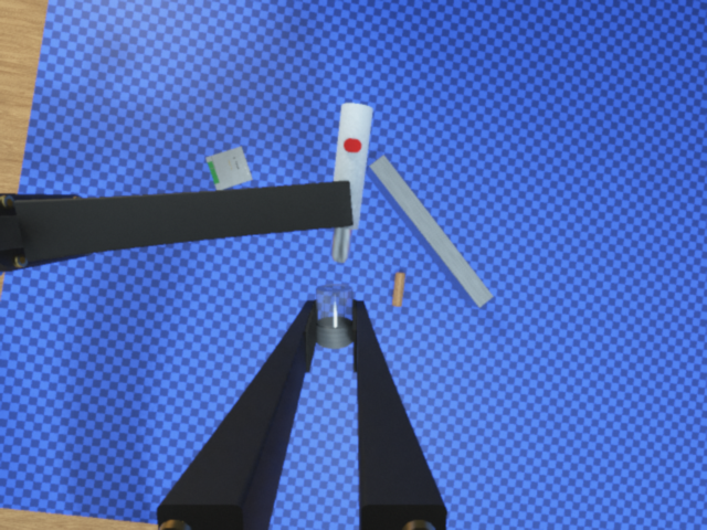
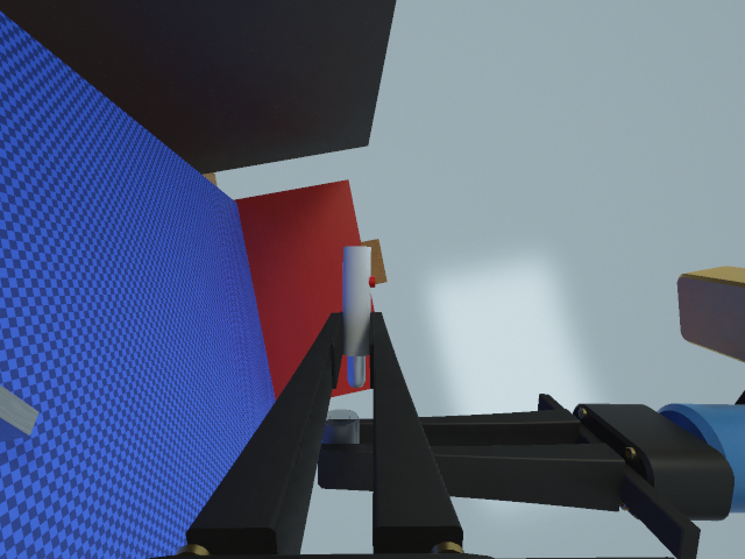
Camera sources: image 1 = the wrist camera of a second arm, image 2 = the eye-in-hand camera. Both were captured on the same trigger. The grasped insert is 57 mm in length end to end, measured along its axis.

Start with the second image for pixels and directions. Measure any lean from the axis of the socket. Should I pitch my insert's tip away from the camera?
Yes.
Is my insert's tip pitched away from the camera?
No.
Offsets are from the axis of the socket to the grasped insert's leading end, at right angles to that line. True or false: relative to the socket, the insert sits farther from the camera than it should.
True
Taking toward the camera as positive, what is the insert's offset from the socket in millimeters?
-2 mm
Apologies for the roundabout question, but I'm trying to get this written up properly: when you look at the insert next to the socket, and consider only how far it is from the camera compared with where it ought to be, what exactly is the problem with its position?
It's too far from the camera
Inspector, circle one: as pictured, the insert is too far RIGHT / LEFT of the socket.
Right
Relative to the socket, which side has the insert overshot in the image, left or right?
Right
